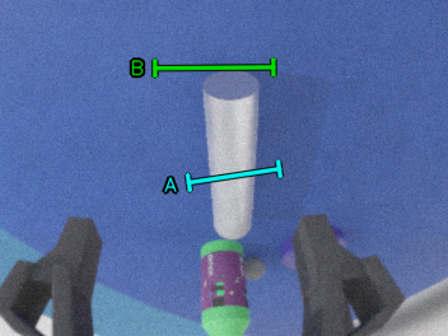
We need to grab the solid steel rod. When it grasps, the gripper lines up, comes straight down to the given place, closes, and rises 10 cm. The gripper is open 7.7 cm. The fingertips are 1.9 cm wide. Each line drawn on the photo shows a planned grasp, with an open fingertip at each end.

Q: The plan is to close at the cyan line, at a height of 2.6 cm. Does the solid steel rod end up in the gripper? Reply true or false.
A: false
